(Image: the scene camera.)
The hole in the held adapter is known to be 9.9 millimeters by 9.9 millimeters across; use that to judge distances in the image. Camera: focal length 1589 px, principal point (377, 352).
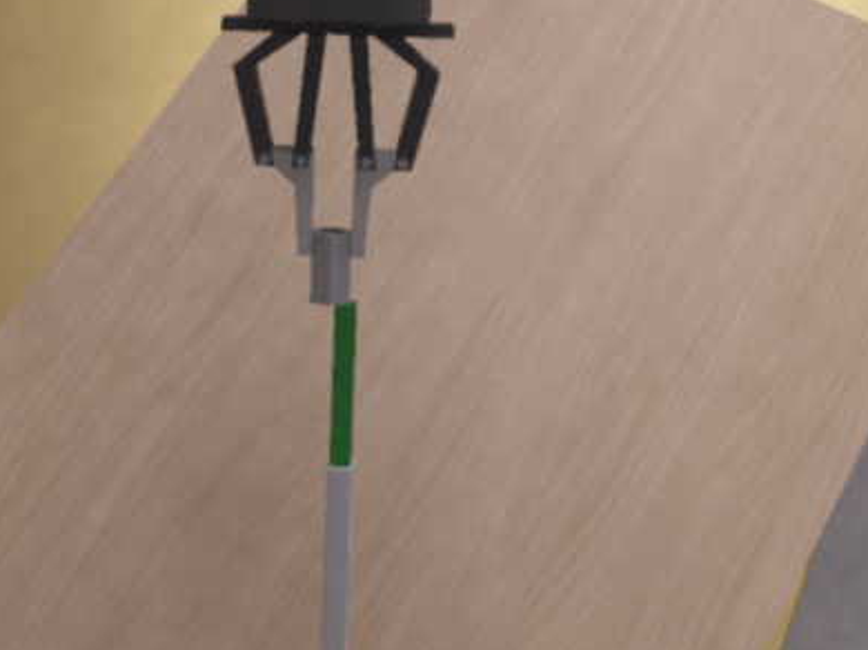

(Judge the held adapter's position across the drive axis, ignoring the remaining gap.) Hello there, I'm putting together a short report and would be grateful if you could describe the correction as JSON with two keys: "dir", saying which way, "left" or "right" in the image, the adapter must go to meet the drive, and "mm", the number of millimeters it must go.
{"dir": "right", "mm": 7}
